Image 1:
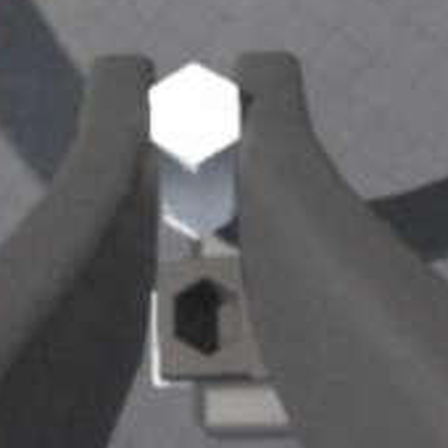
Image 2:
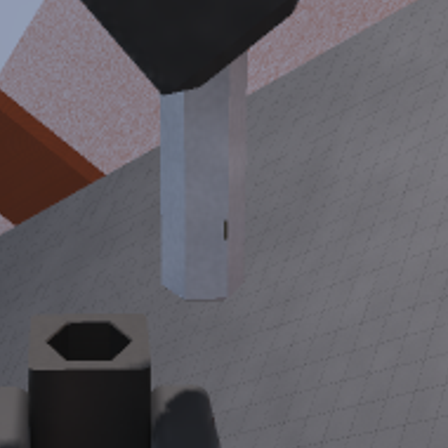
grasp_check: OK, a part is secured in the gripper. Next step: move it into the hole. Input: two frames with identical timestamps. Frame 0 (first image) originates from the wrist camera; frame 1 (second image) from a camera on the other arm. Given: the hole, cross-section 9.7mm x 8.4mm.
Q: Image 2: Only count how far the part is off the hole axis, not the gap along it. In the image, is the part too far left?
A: No
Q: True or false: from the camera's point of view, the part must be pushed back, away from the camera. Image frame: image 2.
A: False
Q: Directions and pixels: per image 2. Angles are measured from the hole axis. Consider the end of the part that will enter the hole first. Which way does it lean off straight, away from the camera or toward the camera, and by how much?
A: Toward the camera, 3°
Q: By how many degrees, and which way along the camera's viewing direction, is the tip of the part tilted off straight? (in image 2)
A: 3° toward the camera
